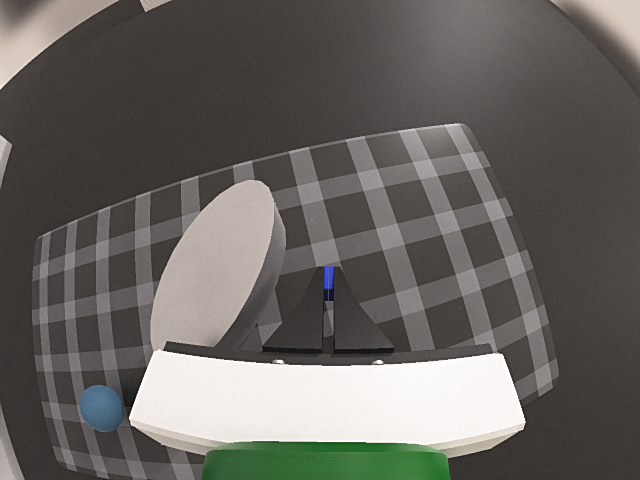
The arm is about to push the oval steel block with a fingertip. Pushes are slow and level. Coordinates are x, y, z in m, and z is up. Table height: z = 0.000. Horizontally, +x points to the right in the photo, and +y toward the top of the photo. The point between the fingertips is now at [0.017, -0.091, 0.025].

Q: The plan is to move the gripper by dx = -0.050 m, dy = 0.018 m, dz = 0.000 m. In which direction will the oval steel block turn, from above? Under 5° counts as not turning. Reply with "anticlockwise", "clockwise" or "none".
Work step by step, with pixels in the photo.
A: The push goes from [328, 272] to [235, 238].
In the photo, it goes mostly left.
The center of mass is at [223, 279].
The push's line passes above the center of mass.
Pushing left, above the center of mass, turns it counterclockwise.
Answer: anticlockwise

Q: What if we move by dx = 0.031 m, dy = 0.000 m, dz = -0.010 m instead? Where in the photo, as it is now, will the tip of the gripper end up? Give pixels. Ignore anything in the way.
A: [385, 275]
